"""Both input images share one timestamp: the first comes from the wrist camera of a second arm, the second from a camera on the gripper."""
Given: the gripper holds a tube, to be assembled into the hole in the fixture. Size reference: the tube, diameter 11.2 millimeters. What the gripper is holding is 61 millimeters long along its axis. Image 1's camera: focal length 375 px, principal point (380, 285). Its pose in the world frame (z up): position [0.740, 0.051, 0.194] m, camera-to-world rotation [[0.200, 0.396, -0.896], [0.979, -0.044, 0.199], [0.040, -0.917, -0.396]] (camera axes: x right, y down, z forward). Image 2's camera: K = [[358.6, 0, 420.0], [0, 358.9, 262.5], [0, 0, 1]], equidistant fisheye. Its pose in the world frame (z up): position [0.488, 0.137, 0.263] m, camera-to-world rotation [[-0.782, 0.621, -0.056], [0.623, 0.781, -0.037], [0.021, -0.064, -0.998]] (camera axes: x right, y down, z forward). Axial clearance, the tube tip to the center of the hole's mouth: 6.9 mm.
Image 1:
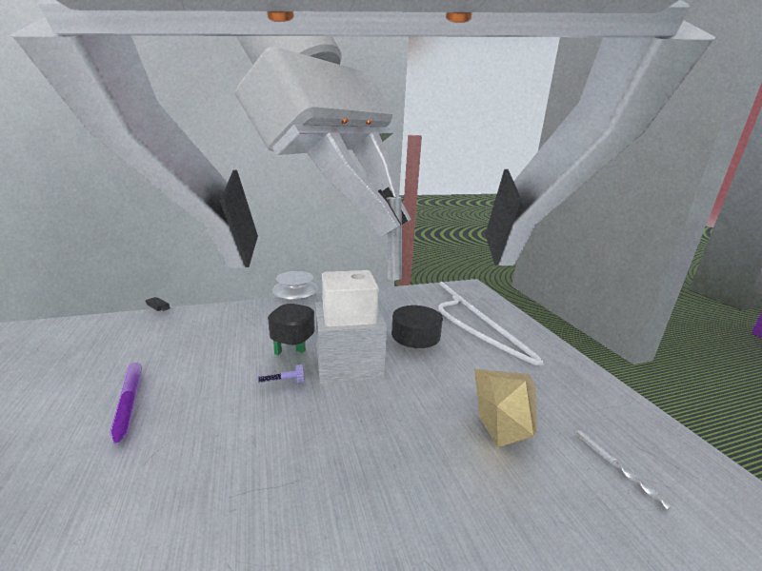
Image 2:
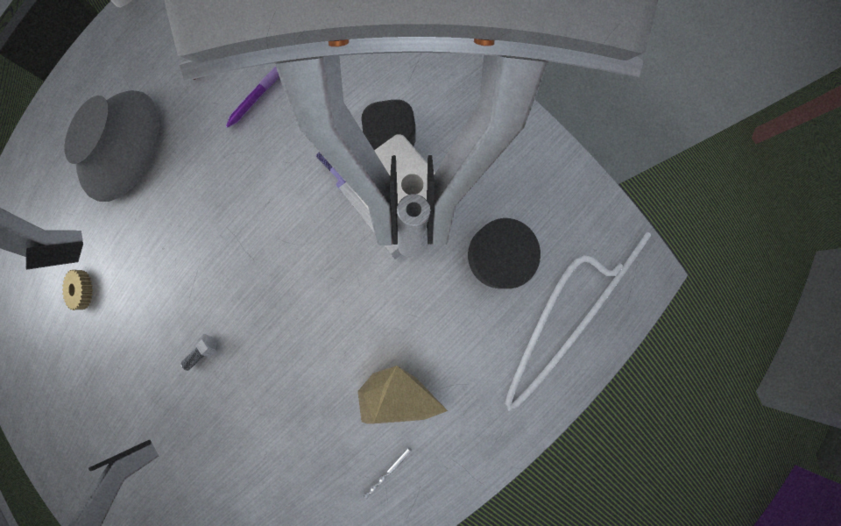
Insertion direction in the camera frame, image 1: [-0.04, 0.92, 0.40]
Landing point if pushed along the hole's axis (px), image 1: (394, 285)
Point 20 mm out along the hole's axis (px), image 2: (412, 172)
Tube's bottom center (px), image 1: (394, 277)
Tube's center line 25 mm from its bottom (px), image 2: (410, 234)
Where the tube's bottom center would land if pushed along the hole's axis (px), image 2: (409, 247)
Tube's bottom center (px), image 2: (409, 246)
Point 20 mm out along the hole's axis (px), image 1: (358, 253)
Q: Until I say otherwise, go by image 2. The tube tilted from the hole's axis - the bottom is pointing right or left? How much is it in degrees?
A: 2.0° left
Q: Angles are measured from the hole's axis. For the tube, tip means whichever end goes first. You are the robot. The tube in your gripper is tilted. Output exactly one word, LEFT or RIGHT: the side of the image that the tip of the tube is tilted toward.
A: LEFT
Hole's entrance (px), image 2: (412, 184)
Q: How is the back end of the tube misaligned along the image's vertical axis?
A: Tilted up
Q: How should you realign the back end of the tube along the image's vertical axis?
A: Tilt it down
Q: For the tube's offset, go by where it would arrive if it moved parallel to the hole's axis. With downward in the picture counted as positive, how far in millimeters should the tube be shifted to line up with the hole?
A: -34.0 mm
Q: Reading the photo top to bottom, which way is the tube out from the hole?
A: Toward the bottom
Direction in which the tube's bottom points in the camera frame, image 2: [-0.06, 0.15, 0.99]
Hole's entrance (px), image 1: (358, 276)
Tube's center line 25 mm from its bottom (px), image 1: (394, 246)
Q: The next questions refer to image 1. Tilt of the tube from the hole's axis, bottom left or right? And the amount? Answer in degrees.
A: 3.7° right
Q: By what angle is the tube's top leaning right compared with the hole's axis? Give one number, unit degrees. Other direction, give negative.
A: -3.7
